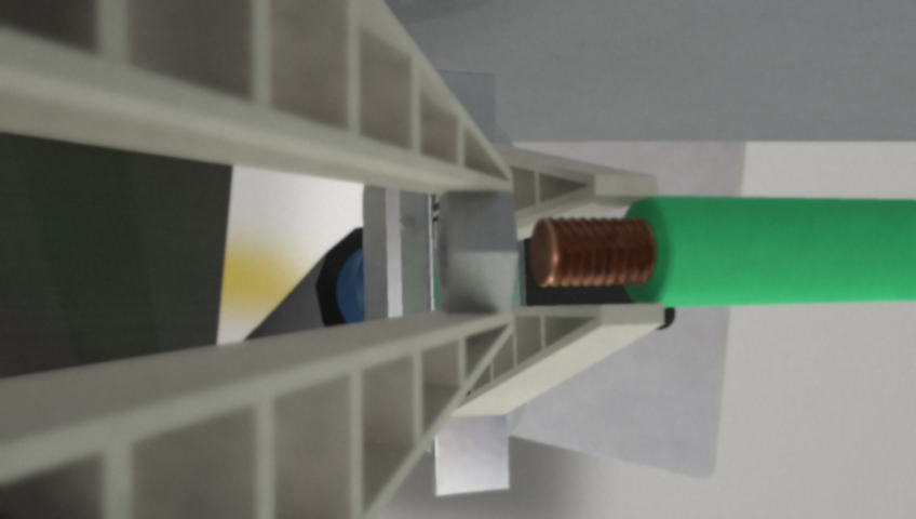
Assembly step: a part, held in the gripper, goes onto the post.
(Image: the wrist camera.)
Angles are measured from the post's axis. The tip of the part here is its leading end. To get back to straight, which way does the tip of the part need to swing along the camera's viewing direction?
Away from the camera
